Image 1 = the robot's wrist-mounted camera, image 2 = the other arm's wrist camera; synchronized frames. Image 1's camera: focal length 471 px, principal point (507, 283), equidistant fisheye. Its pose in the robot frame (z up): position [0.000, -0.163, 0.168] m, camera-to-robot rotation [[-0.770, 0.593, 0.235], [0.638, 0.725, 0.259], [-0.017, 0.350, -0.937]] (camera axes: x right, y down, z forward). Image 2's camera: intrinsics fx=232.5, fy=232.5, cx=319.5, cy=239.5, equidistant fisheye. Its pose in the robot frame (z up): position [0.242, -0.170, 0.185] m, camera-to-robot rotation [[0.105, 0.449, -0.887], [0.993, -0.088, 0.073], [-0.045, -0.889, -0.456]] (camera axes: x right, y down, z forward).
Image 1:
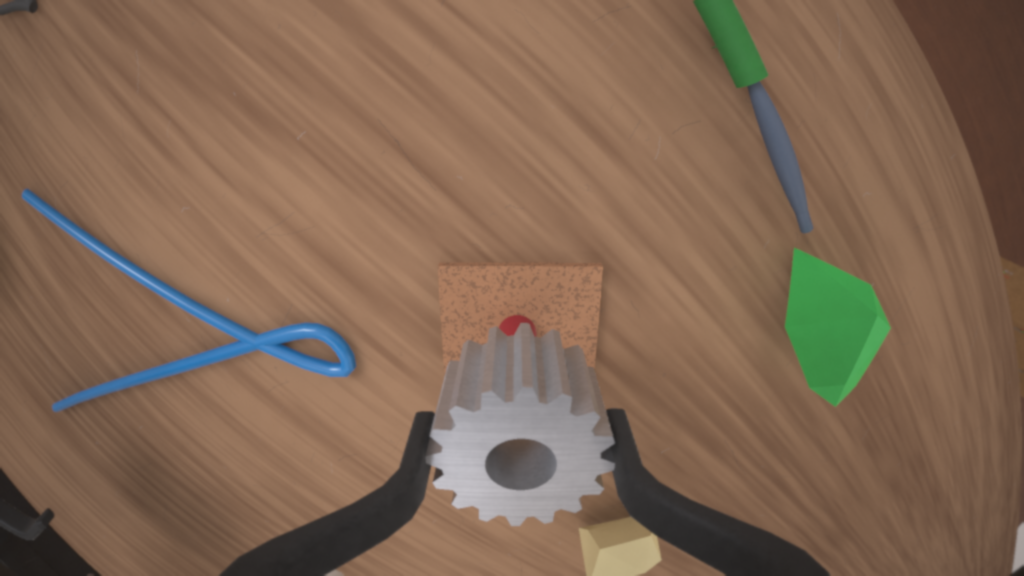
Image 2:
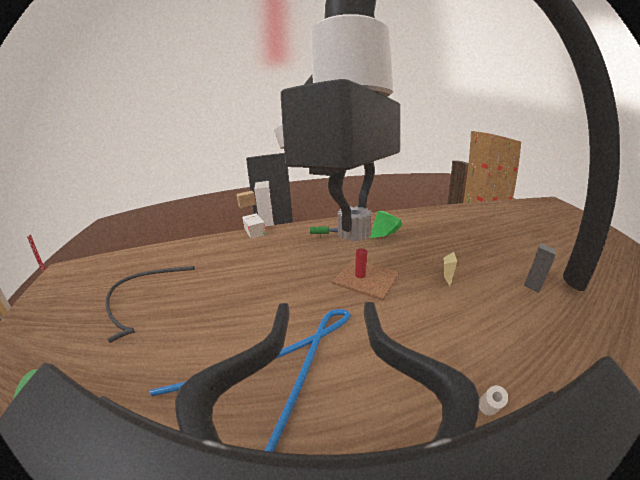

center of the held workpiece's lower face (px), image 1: (520, 392)
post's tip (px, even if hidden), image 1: (517, 383)
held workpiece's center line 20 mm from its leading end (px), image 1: (520, 452)
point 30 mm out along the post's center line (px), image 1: (517, 460)
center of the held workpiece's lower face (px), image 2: (354, 234)
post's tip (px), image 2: (361, 251)
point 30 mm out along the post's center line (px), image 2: (362, 224)
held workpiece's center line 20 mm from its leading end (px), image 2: (354, 215)
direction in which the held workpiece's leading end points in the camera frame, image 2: [0.05, 0.89, 0.46]
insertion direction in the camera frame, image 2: [0.05, 0.89, 0.46]
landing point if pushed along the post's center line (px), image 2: (354, 249)
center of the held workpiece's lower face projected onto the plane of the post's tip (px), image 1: (519, 353)
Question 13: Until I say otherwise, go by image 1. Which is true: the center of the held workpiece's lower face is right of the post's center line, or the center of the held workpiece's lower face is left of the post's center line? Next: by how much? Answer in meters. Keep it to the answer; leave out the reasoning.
right, 0.0006 m
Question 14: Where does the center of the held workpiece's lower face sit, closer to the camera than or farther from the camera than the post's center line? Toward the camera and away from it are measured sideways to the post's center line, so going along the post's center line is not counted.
closer
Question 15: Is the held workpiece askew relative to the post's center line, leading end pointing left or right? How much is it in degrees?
0°
